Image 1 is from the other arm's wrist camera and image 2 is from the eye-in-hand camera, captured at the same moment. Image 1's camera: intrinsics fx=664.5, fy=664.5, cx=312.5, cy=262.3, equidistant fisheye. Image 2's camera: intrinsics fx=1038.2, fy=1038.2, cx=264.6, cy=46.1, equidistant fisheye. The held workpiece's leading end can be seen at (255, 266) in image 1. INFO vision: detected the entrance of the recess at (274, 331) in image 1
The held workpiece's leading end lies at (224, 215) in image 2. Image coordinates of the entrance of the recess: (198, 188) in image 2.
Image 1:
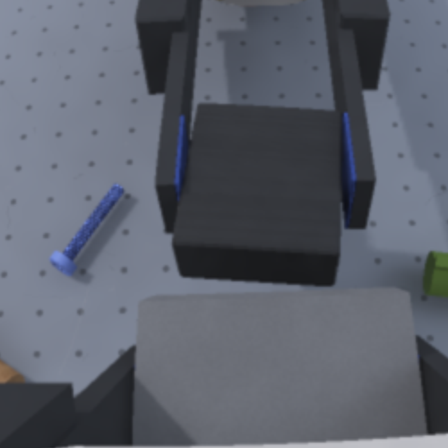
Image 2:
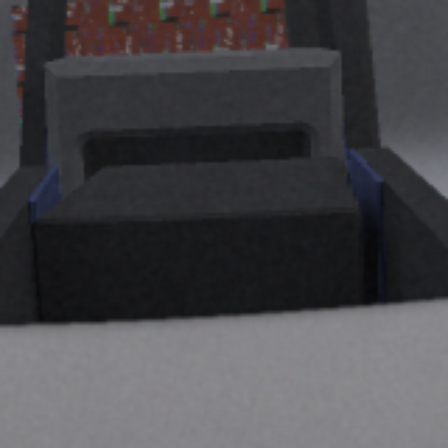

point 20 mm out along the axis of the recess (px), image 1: (271, 255)
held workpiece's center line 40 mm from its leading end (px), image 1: (268, 139)
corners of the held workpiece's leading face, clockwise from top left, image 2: (103, 169), (341, 159), (346, 259), (110, 268)
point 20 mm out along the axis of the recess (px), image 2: (199, 208)
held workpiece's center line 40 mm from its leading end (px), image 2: (201, 276)
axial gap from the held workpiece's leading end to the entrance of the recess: 18.0 mm
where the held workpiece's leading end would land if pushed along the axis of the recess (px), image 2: (221, 197)
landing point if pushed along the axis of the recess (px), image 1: (257, 335)
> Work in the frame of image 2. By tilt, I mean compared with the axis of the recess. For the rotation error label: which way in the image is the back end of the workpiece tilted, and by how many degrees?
Left, 6°
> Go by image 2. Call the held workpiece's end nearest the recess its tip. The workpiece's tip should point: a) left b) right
a
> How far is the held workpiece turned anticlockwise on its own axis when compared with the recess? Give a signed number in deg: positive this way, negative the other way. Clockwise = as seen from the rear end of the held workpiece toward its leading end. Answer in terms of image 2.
1
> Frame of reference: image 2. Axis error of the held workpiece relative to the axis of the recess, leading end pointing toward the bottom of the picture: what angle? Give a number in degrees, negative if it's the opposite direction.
0
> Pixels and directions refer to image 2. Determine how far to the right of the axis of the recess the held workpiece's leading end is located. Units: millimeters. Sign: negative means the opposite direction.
4.1
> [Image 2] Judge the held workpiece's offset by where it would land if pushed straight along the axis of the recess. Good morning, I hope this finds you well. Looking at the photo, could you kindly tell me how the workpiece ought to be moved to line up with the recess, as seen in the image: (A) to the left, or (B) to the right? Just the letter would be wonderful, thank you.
A
